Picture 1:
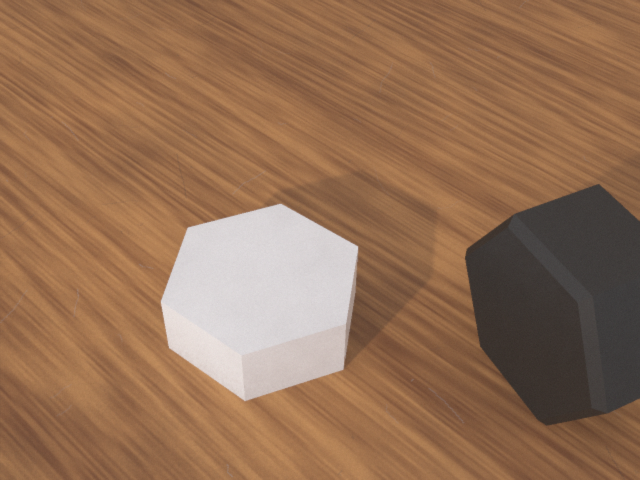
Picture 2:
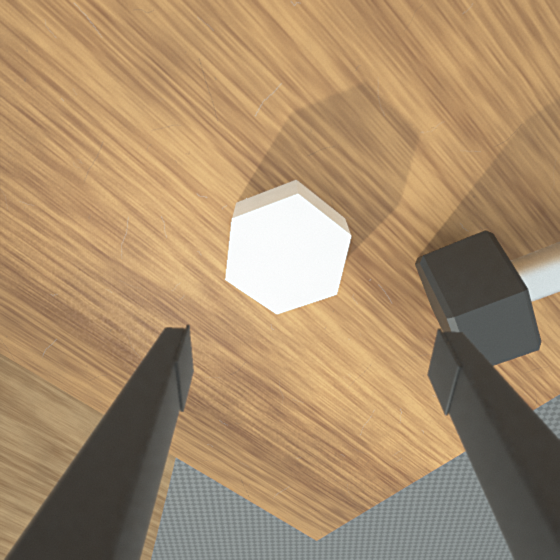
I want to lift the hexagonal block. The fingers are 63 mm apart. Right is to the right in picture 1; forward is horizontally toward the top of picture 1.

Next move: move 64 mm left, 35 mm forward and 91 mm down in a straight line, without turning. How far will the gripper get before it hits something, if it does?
All the way
